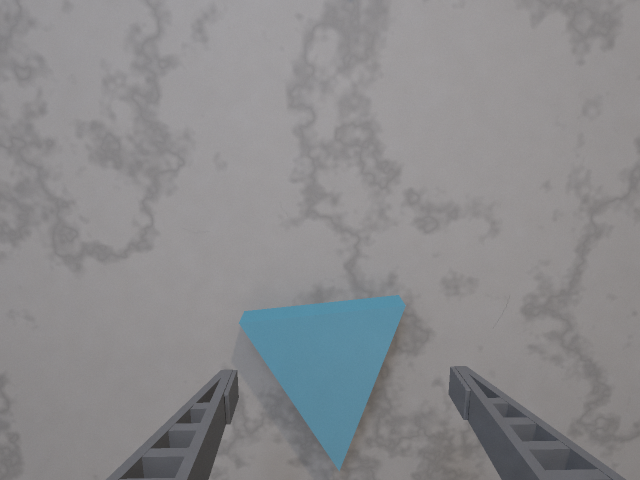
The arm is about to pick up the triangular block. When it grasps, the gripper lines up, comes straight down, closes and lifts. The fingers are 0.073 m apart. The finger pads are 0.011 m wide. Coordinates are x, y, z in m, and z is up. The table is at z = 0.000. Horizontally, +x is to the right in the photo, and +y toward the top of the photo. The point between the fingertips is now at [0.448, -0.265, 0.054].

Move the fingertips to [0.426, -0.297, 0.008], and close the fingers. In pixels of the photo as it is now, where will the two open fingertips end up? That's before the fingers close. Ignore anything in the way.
[212, 389] and [364, 387]

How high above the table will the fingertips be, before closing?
0.008 m

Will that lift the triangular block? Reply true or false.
false

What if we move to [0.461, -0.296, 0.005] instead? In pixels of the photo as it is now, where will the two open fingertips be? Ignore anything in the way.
[287, 382] and [436, 380]

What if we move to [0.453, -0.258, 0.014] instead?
[266, 317] and [429, 315]

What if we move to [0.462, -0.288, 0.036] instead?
[283, 409] and [462, 405]

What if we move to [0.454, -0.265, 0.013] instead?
[268, 331] and [429, 329]
